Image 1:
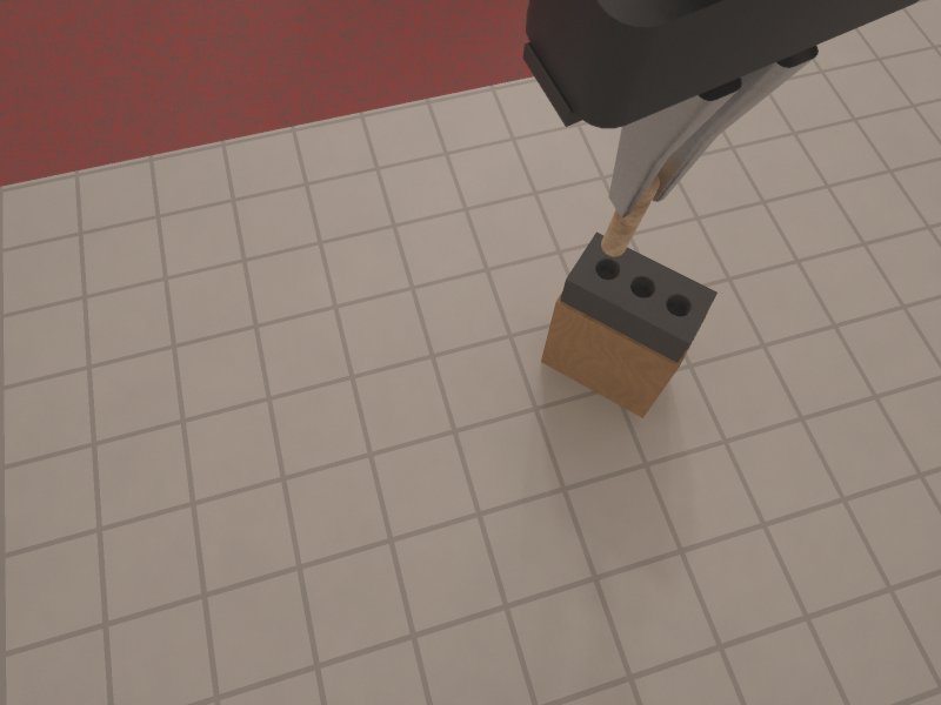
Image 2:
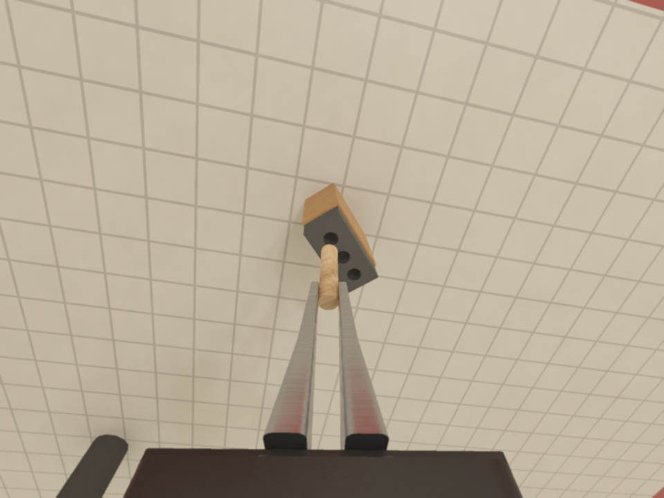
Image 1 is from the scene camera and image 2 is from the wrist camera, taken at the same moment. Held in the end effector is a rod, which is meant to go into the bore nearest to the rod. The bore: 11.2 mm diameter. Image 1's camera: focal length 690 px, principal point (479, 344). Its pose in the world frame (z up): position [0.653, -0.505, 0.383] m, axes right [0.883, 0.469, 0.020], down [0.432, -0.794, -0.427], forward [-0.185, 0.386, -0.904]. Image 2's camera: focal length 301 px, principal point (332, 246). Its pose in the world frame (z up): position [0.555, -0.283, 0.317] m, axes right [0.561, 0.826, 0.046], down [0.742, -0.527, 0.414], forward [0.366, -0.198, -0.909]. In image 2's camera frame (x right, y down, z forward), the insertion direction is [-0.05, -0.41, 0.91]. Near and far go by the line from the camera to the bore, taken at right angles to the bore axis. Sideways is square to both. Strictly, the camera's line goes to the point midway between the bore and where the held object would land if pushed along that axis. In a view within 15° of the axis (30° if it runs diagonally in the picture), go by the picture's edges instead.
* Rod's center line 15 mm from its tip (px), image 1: (621, 228)
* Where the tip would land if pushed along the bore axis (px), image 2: (328, 239)
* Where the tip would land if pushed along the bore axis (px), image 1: (604, 270)
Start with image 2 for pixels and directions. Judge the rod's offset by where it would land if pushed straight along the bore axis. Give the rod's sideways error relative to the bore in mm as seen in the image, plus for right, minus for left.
-1.8 mm
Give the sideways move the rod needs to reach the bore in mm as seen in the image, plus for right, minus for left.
+1.8 mm
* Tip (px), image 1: (613, 245)
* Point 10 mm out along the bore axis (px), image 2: (331, 244)
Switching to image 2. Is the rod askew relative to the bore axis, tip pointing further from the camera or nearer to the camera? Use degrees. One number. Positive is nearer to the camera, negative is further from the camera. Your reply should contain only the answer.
6
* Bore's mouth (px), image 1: (607, 269)
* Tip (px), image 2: (329, 251)
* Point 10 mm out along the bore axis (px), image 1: (612, 257)
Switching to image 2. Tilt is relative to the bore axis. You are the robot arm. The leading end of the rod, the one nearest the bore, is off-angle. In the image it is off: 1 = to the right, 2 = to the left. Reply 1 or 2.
1
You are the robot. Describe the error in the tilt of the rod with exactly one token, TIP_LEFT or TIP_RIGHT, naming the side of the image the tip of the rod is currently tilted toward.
TIP_RIGHT
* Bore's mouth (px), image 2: (330, 239)
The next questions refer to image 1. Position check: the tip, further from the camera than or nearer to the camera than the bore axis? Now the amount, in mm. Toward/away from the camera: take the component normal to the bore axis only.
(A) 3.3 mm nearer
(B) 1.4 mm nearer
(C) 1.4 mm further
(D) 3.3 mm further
B
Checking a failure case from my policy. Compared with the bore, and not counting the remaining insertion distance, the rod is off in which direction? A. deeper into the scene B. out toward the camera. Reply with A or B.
B
